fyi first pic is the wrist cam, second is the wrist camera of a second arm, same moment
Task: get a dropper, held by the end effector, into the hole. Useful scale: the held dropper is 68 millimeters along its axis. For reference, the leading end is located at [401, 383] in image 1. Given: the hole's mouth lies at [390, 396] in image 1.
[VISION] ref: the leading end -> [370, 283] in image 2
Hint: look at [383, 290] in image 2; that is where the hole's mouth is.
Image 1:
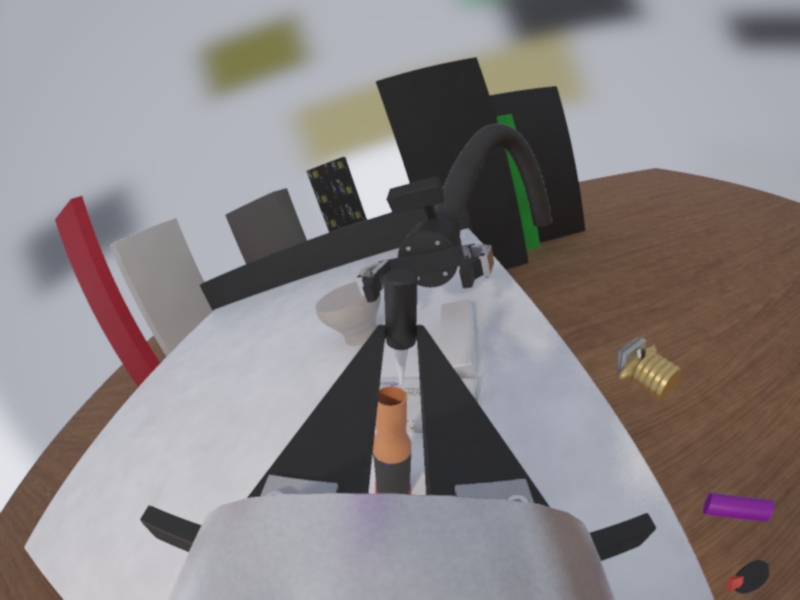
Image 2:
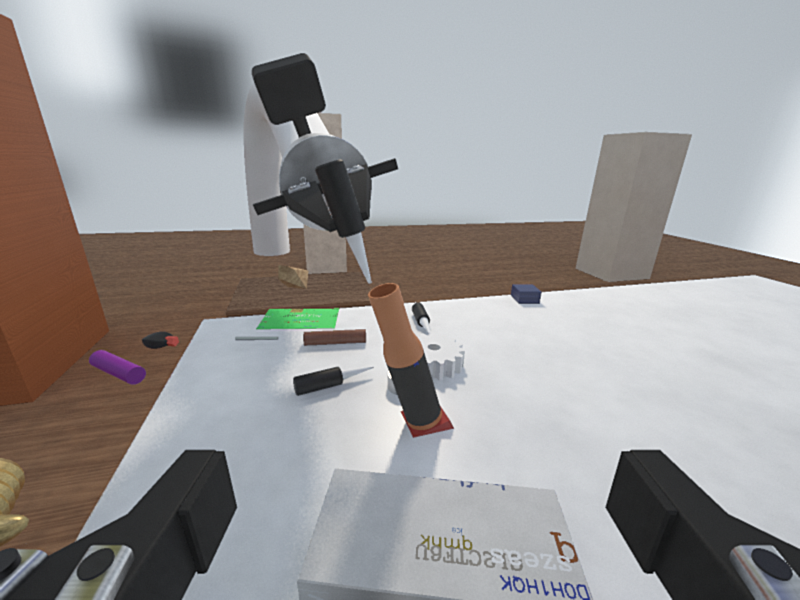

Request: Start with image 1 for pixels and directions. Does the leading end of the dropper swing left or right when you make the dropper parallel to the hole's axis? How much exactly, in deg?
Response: 0°
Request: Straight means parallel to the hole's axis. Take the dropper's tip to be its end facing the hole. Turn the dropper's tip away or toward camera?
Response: toward
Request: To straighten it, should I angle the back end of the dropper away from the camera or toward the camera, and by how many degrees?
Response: Away from the camera, 6 degrees
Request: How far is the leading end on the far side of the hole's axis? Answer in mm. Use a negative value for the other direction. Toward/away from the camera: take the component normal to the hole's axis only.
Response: +2.0
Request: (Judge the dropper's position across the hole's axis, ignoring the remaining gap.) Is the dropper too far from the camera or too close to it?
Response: Too far from the camera, by 2.0 mm.
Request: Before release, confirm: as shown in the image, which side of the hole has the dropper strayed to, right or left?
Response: Right
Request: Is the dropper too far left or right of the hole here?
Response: right
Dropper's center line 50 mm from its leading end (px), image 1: [400, 309]
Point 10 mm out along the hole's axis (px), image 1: [390, 382]
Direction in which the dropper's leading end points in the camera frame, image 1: [0.01, 0.86, 0.50]
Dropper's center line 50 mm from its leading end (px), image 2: [340, 197]
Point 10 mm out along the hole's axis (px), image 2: [378, 275]
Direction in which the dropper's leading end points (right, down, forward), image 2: [0.29, 0.90, 0.34]
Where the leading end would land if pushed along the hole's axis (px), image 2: [374, 295]
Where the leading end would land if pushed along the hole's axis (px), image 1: [401, 393]
